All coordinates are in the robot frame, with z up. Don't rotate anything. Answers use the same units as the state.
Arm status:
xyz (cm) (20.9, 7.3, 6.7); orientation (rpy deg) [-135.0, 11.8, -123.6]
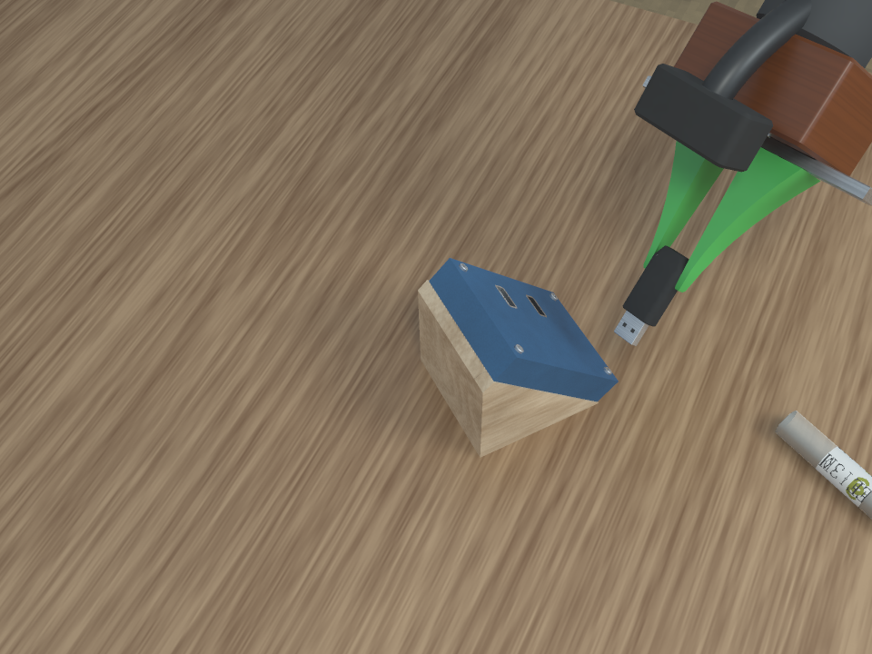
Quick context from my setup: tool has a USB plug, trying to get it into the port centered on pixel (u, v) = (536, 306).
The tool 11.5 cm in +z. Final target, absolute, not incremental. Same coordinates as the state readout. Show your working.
Now at (20.9, 7.3, 6.7)
Move by (0.0, 0.0, 11.5)
x: 20.9 + 0.0 = 20.9
y: 7.3 + 0.0 = 7.3
z: 6.7 + 11.5 = 18.2
Answer: (20.9, 7.3, 18.2)
